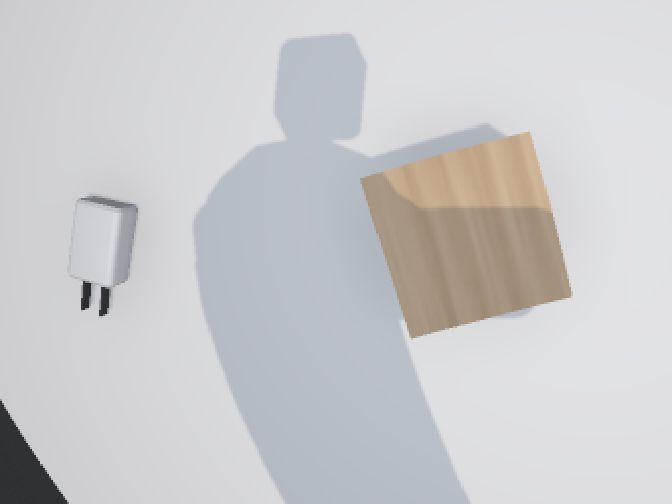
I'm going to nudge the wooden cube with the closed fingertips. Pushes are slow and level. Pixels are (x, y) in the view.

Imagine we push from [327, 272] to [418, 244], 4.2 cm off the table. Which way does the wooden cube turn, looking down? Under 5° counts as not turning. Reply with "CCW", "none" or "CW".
none

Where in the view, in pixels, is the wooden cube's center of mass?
[468, 228]

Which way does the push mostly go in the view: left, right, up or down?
right
